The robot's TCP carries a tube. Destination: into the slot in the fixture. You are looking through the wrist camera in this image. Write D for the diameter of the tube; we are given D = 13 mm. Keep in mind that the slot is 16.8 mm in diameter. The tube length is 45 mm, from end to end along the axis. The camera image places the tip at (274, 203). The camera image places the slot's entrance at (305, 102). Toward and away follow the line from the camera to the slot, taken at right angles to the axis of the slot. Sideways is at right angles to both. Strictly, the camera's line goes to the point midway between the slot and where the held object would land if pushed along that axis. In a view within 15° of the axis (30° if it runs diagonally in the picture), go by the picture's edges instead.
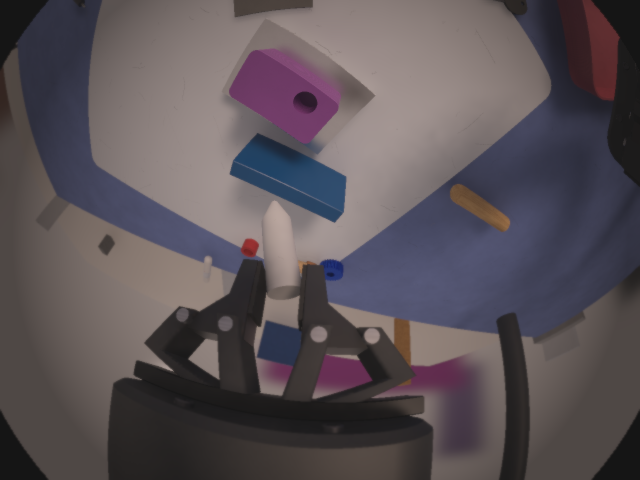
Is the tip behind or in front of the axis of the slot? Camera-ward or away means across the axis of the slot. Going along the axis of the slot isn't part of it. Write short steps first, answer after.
Tip at (274, 203), slot at (305, 102)
Gap along the axis ≈ 77.2 mm
Pushed straight in, it lands at (304, 138)
Its miss has a component of 31.4 px away from the viewer
Scale that way ≈ 1.28 px/mm
Offset = 31.4 / 1.28 = 24.5 mm
So: Behind
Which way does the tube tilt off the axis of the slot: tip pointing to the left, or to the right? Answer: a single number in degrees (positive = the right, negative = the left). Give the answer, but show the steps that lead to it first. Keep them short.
Tip at (274, 203)
30 mm back along its center line: (280, 257)
If it were straight, that would be at (254, 253)
The difference has a component of 25.6 px to the right
At about 2.55 px/mm, that's 25.6 / 2.55 = 10.0 mm
Its rear end leans asin(10.0 / 30) = 19° that way, so its tip points to the left
So: -19
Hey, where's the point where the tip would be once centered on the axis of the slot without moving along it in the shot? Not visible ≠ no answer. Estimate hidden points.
(269, 150)
